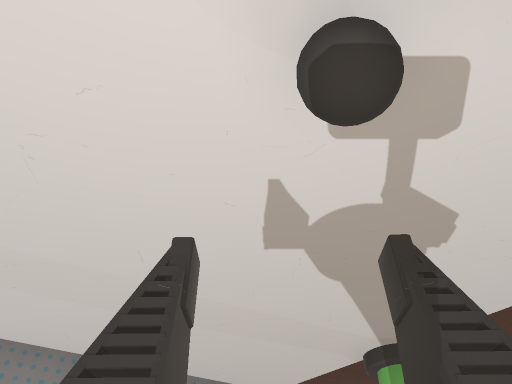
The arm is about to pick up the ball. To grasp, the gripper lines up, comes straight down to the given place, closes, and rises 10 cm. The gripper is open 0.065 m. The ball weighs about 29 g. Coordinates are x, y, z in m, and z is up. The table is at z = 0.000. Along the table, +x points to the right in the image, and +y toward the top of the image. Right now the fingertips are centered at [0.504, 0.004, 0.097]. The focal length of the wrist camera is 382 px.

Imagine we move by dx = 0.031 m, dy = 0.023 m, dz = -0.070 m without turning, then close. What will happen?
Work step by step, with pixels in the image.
Open fingertips: [280, 81] and [432, 78]
Their height above the table: 0.027 m
Way in: clear.
The fingers overlap it by 0.018 m from their tips.
Width at the pads: 0.043 m
Once gripped, the pads press on it about 10° from head-on.
Weight: about 29 g
Center of mass: [348, 73], 0.000 m horizontally from the middle of where it's gripped
The pads can hold that.
Answer: It's held firmly, and lifts cleanly.
